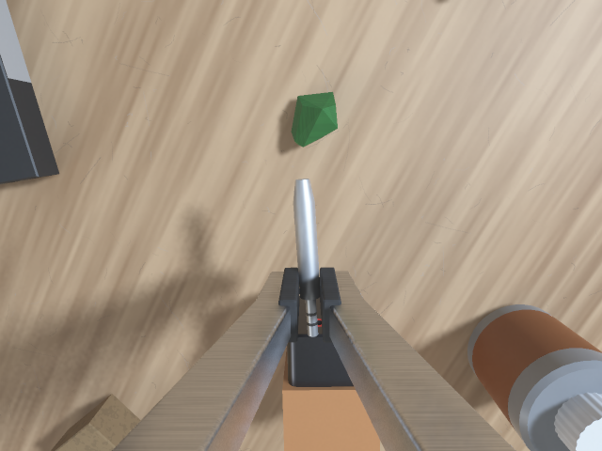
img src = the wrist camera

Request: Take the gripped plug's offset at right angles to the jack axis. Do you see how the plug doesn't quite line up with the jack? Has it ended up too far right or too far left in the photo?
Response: It's ended up too far left.
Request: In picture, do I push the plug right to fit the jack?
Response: Yes
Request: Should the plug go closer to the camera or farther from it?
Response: Farther
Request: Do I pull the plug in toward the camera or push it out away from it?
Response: Push it out away from the camera, 11.6 mm.
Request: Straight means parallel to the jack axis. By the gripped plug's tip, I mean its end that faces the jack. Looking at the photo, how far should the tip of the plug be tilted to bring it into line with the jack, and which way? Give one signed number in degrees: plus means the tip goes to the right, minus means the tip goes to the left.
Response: -3°
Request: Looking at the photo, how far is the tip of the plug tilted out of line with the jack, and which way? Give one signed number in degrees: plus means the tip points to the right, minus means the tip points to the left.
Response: 3°
